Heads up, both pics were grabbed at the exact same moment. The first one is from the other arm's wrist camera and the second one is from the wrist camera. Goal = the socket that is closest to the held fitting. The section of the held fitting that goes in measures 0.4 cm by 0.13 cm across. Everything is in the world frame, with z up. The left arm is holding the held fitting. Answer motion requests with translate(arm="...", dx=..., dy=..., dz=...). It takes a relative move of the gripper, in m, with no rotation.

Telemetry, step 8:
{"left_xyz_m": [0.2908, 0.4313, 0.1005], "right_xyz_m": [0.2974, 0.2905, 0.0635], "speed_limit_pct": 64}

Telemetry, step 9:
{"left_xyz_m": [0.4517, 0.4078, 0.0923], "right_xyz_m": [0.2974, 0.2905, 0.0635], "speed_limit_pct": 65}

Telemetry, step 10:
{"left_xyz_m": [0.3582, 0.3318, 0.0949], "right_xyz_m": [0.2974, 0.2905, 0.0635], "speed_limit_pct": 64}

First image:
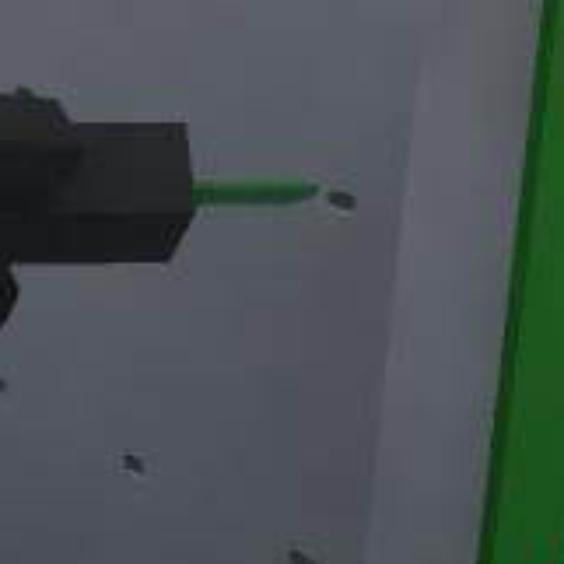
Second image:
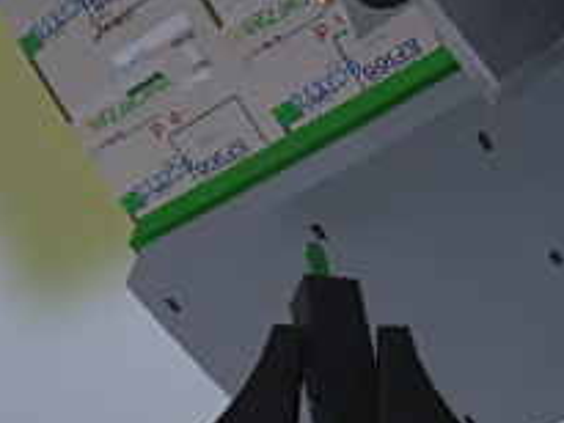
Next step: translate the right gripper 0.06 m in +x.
translate(arm="right", dx=0.0600, dy=0.0000, dz=0.0000)
